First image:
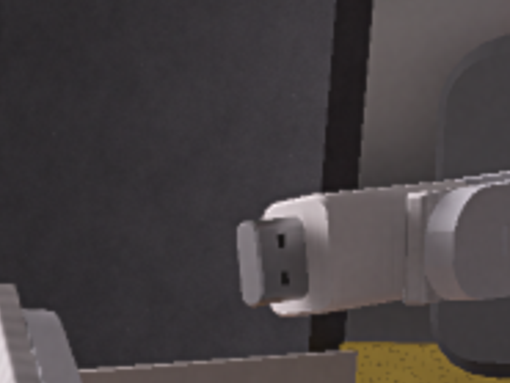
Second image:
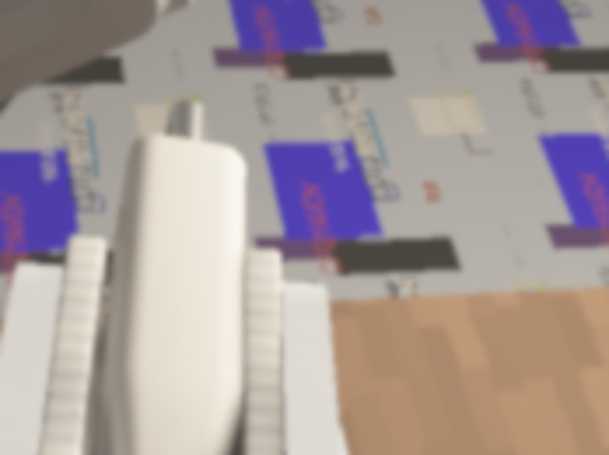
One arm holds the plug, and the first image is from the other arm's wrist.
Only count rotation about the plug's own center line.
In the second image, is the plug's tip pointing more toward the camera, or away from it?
Away
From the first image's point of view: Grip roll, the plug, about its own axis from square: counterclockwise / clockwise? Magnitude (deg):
6° counterclockwise
